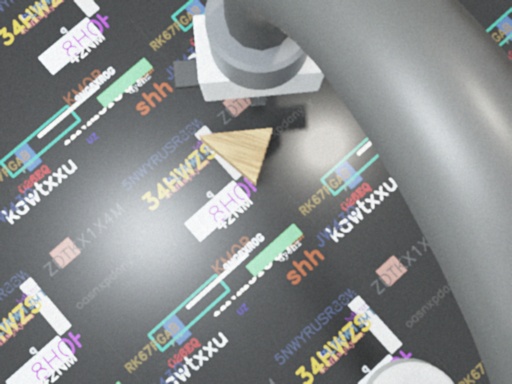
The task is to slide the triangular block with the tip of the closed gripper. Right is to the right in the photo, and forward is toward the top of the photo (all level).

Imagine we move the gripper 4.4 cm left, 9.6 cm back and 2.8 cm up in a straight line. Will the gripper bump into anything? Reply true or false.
true
